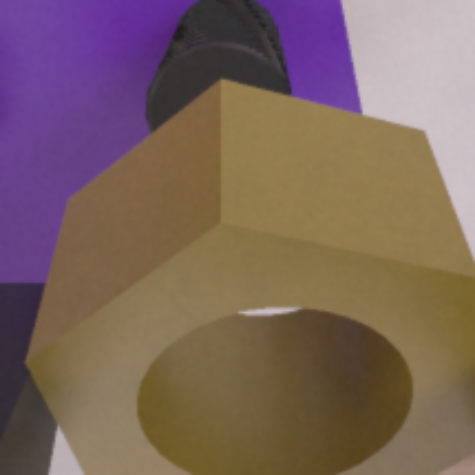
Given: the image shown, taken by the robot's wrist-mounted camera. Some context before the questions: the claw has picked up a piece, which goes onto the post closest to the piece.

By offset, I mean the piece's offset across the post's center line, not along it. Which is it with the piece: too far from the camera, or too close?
Too far from the camera, 2.0 mm.
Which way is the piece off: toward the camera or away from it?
Away from the camera, 2.0 mm.
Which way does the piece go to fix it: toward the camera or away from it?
Toward the camera, 2.0 mm.
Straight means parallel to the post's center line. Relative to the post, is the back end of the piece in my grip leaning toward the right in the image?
Yes
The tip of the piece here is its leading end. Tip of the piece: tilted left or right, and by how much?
Left by 1.6°
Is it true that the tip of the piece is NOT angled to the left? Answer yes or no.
no
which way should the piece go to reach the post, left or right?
left
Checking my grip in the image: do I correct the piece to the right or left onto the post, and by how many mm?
Left, 4.2 mm
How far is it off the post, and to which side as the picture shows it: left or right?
4.2 mm to the right
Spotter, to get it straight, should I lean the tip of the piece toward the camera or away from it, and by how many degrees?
Away from the camera, 17.6°
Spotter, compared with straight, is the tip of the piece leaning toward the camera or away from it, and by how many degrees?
Toward the camera, 17.6°
